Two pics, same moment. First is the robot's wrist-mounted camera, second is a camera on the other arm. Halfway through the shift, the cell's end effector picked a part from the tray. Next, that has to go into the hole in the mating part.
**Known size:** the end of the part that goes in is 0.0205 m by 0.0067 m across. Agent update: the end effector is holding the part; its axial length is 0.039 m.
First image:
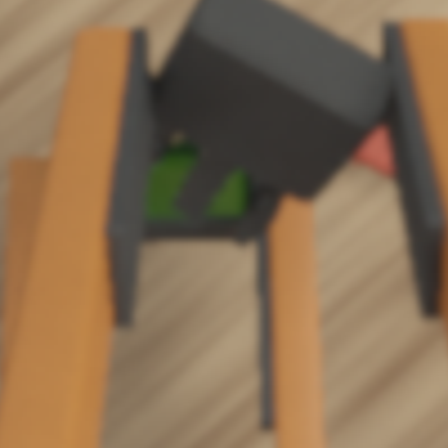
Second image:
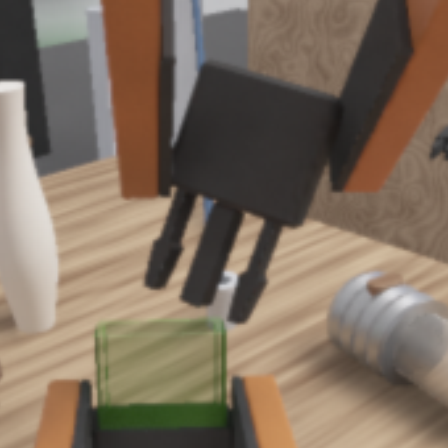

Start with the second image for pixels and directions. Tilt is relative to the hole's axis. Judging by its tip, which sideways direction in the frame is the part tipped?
Left
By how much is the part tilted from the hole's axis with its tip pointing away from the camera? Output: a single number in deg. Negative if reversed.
-5.1
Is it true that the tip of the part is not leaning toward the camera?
No
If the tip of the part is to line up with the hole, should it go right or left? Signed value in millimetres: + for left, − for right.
6.5
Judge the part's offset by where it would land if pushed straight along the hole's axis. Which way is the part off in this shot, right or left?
It's off to the right.
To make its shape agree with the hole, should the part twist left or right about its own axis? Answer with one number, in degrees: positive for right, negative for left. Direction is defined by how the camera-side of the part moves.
24.9
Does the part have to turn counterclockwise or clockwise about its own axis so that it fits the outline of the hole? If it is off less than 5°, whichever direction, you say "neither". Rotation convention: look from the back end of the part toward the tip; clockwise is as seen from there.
Counterclockwise
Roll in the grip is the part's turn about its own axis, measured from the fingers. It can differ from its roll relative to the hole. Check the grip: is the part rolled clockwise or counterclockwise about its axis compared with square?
Clockwise
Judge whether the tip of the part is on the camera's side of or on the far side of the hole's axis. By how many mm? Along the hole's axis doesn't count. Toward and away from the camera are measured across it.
Camera's side, 12.7 mm
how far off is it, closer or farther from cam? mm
closer, 12.7 mm
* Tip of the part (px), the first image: (192, 196)
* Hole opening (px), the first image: (152, 132)
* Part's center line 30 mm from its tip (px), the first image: (270, 85)
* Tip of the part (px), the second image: (194, 304)
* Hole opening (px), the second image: (160, 327)
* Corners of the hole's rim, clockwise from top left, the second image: (105, 323), (214, 320), (217, 331), (103, 334)
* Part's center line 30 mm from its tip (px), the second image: (255, 136)
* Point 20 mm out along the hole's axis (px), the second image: (157, 224)
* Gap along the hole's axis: 8.0 mm
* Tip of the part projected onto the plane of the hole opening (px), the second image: (195, 347)
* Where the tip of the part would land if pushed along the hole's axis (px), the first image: (195, 217)
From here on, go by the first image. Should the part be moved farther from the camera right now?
Yes
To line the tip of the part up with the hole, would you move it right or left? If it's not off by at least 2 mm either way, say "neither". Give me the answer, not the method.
Left
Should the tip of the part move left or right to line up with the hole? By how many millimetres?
Left, 3.9 mm
